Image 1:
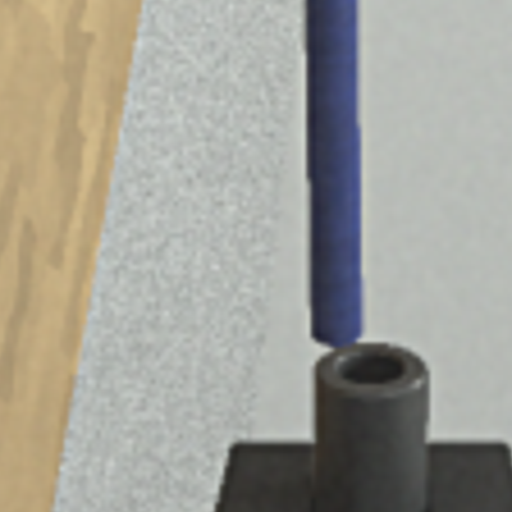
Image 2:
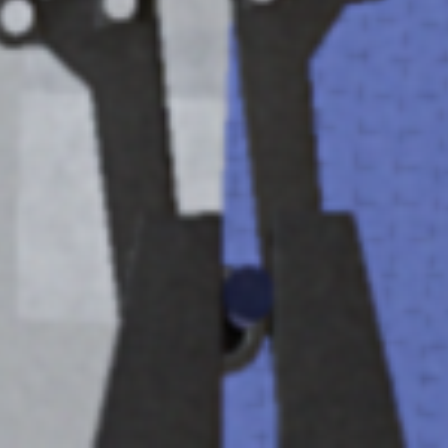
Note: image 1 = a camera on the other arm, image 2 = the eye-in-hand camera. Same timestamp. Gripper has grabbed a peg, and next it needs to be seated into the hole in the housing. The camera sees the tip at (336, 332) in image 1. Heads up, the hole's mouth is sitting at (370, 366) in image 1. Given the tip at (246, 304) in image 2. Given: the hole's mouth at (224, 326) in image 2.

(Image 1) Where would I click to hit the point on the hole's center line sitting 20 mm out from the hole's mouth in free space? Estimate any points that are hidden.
(370, 157)
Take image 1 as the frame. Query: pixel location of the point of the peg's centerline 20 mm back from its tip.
(333, 126)
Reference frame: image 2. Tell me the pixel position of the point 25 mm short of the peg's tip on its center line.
(247, 300)
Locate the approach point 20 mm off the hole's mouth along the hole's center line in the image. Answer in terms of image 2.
(222, 343)
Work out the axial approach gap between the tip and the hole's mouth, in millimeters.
4.4
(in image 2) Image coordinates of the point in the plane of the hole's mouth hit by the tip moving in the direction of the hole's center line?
(246, 301)
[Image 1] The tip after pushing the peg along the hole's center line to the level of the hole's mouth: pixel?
(336, 379)
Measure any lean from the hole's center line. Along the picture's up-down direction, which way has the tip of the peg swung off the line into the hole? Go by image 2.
Downward
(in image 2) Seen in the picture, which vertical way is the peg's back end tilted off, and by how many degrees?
Up, 5°
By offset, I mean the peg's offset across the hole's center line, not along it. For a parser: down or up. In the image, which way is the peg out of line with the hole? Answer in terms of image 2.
up
